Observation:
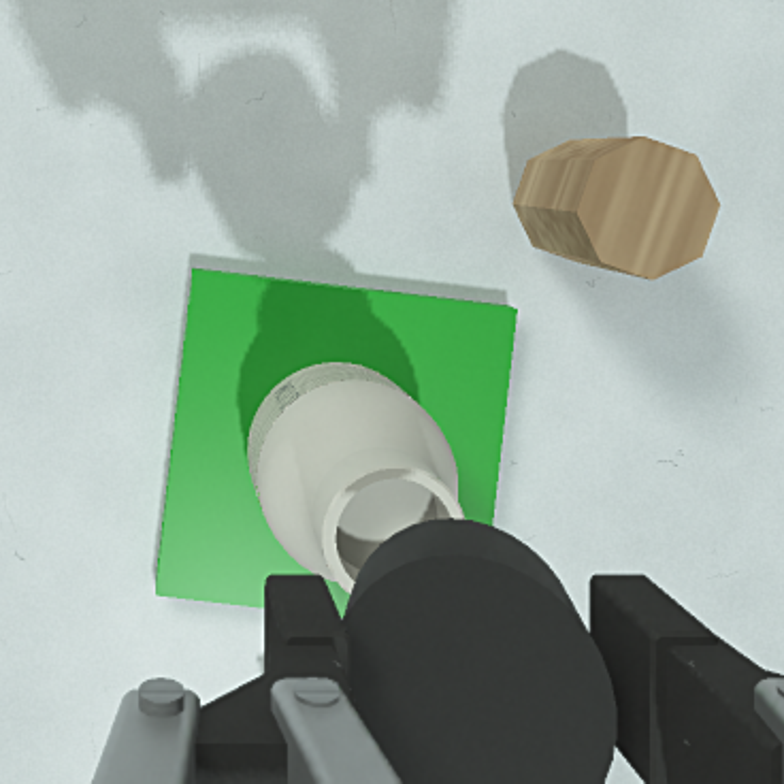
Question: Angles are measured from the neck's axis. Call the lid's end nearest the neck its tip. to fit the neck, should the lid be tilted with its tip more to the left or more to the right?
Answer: left
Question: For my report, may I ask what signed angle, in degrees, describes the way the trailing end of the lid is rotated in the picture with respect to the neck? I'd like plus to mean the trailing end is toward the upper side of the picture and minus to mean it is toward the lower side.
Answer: +10°
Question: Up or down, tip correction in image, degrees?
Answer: Up 10°
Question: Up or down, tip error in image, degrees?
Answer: Down 10°
